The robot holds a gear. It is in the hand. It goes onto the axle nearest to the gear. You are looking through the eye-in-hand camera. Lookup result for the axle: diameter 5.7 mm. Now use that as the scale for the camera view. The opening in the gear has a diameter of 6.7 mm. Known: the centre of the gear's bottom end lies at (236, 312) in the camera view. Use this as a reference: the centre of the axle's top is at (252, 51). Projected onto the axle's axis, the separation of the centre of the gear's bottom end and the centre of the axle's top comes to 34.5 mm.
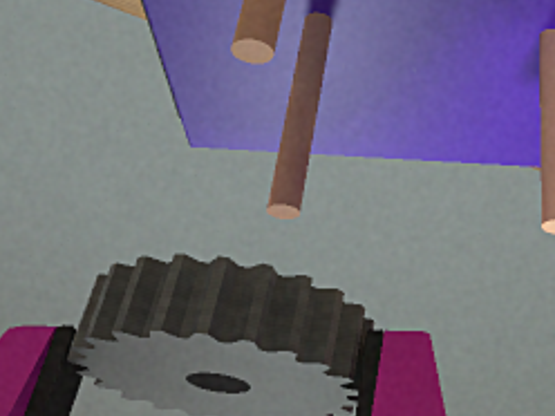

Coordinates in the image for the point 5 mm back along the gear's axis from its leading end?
(224, 360)
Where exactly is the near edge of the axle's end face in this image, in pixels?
(254, 39)
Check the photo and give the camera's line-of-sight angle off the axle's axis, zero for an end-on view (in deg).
56.3
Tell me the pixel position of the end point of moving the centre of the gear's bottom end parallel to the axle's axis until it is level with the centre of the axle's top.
(289, 53)
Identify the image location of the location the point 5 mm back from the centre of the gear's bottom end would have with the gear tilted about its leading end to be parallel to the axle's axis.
(227, 360)
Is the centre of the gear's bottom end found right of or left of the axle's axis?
right
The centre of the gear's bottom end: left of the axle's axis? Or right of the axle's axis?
right
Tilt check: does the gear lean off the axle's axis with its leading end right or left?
right
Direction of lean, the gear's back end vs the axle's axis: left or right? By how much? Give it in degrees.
3.1° left
